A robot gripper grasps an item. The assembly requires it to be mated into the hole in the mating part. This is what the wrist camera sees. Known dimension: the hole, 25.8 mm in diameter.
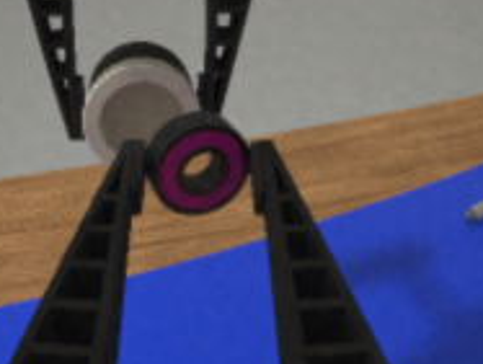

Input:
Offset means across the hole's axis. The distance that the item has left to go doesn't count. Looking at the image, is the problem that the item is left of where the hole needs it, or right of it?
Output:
It's right of it.
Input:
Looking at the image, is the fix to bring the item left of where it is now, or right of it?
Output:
The fix is to bring it left.
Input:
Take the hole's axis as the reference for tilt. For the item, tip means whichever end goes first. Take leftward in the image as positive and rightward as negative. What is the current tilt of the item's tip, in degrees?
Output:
12°
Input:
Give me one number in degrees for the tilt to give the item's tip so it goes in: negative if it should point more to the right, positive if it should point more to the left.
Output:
-12°
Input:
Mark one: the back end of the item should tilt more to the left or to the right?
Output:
left
